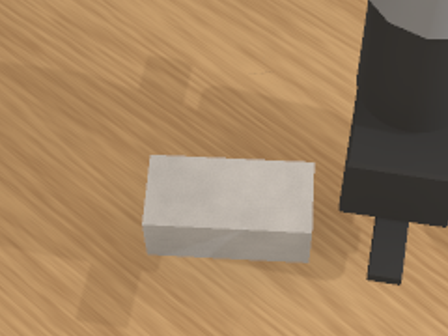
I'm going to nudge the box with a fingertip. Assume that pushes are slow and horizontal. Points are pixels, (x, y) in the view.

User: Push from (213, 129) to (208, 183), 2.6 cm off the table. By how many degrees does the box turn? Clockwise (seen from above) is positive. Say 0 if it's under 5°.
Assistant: -18
